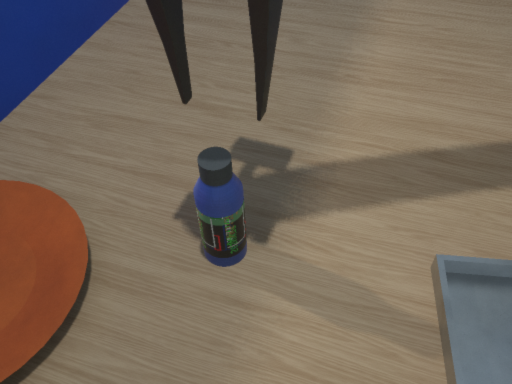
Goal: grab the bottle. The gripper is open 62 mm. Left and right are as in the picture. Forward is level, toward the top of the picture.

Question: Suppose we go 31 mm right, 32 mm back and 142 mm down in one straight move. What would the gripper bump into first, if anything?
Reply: The bottle
